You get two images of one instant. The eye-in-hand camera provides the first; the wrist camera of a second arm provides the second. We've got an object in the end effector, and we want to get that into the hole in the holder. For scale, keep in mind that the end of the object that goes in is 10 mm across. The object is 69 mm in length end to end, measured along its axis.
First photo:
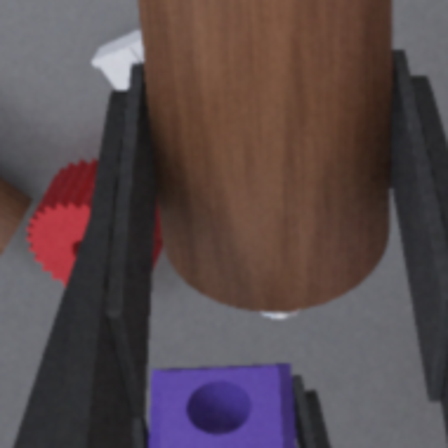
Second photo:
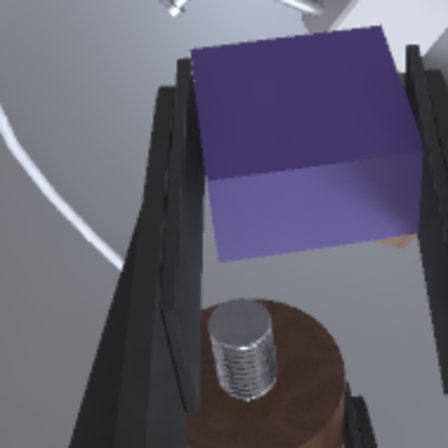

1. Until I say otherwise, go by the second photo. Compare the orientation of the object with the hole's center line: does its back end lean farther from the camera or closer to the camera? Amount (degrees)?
farther, 1 degree

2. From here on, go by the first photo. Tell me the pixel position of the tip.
x=279, y=294

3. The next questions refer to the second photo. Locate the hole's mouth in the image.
x=306, y=182

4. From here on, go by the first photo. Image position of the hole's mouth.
x=218, y=407

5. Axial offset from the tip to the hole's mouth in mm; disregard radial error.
29 mm

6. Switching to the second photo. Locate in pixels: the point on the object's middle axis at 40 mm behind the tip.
x=258, y=446

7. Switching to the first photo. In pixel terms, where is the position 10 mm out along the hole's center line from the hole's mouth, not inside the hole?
x=214, y=374

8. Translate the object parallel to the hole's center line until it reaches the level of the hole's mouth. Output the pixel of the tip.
x=284, y=402

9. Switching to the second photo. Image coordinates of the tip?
x=239, y=322

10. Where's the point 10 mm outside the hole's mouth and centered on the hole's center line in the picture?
x=308, y=231

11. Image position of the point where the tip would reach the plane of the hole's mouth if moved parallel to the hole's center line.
x=221, y=192

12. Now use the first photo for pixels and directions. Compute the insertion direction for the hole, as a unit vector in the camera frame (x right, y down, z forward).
[0.01, 0.77, 0.63]

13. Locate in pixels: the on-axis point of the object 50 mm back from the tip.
x=266, y=21
